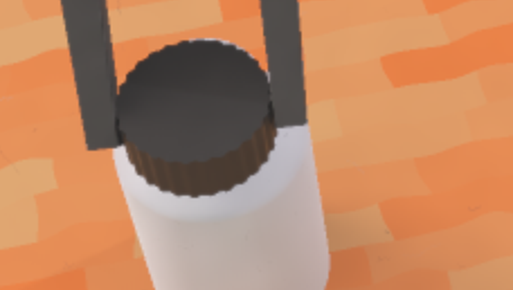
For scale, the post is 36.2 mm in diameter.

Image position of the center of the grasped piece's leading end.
(201, 134)
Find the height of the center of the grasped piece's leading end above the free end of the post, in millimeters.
3.3
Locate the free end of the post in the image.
(199, 89)
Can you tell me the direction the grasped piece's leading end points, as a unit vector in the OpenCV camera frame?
[0.04, 0.59, 0.81]
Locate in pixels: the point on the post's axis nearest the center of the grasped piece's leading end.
(197, 81)
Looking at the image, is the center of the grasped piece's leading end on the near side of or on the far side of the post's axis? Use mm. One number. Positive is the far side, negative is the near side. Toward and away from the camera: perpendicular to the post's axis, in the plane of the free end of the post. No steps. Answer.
-17.4
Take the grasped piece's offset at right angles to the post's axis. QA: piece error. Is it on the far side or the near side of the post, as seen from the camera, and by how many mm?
Near side, 17.4 mm
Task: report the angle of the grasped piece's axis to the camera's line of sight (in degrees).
37
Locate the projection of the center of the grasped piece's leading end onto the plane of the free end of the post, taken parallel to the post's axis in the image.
(203, 141)
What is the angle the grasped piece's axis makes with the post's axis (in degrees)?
2
